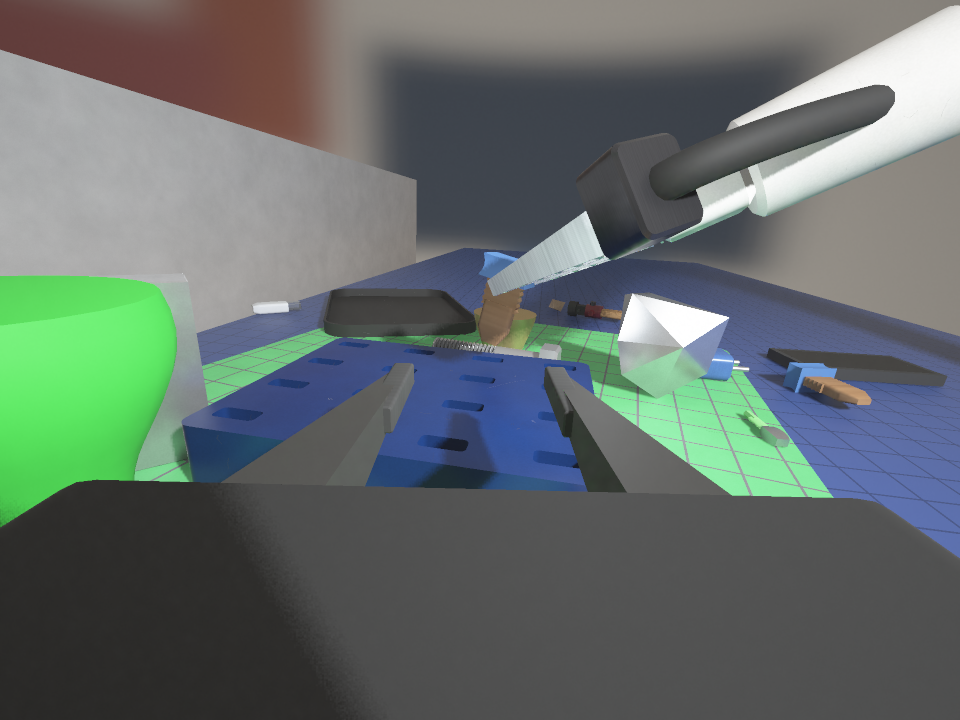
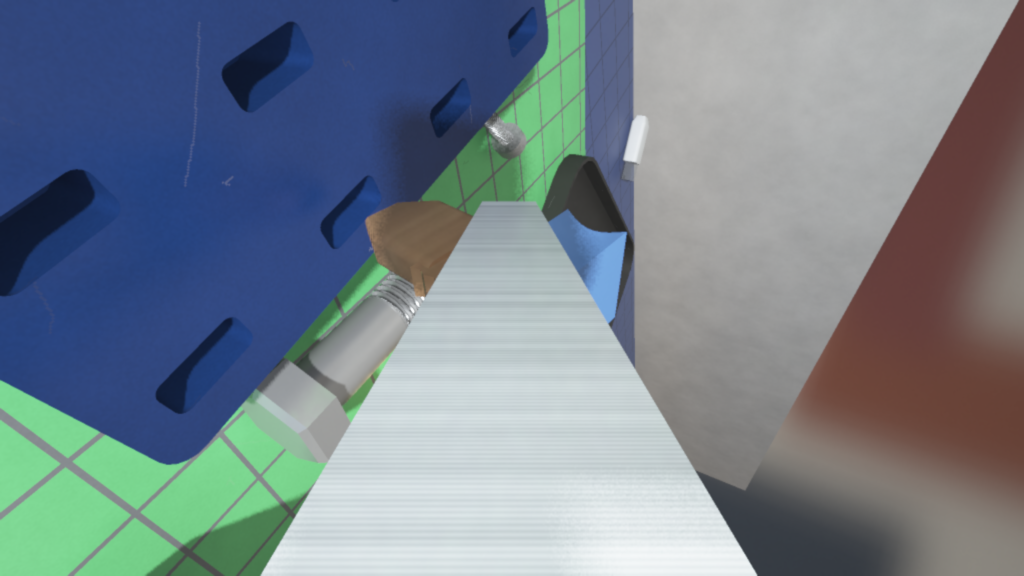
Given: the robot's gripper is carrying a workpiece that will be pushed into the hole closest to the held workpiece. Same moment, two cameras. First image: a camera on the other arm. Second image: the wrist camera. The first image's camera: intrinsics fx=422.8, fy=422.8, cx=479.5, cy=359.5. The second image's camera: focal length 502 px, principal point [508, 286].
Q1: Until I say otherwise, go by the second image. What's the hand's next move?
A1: Swing the workpiece's tail end 9° toward the top of the picture and 8° away from the viewer, pivoting on its tip. Twist it 14° anticlockwise, as seen from its tail end. Shift the workpiece 2 mm away from the viewer. Then guide it straight in.
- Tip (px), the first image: [489, 342]
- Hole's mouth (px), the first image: [487, 359]
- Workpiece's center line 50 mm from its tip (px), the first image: [510, 267]
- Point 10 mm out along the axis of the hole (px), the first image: [488, 344]
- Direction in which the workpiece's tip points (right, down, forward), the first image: [-0.25, 0.90, 0.35]
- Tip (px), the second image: [384, 218]
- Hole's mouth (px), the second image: [352, 211]
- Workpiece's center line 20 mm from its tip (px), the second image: [442, 248]
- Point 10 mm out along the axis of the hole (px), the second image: [382, 220]
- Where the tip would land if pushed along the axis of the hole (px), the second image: [347, 208]
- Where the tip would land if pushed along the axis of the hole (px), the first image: [488, 360]
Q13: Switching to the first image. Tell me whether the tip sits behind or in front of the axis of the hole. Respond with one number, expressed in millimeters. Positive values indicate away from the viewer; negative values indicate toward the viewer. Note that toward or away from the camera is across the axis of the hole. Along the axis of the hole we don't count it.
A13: -2
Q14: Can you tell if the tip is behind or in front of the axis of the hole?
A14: In front
